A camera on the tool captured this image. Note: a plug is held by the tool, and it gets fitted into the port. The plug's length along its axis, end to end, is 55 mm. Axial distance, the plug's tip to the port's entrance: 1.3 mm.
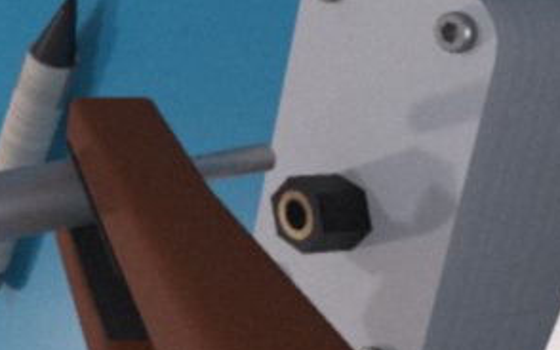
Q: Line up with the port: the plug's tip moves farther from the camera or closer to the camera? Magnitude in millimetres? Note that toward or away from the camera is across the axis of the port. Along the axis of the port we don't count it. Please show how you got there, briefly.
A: Tip at (269, 156), port at (295, 214)
Gap along the axis ≈ 1.3 mm
Pushed straight in, it lands at (277, 155)
Its miss has a component of 9.5 px farther from the camera
Scale that way ≈ 4.94 px/mm
Offset = 9.5 / 4.94 = 1.9 mm
Final answer: Closer, 1.9 mm

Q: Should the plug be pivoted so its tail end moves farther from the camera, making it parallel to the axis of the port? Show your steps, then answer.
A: Tip at (269, 156)
30 mm back along its center line: (78, 191)
If it were straight, that would be at (79, 165)
The difference has a component of 5.6 px farther from the camera
At about 3.78 px/mm, that's 5.6 / 3.78 = 1.5 mm
Its tail end leans asin(1.5 / 30) = 3° that way, so its tip points closer to the camera
Final answer: No

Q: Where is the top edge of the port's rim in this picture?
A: (293, 198)

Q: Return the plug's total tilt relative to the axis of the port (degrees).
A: 7 degrees
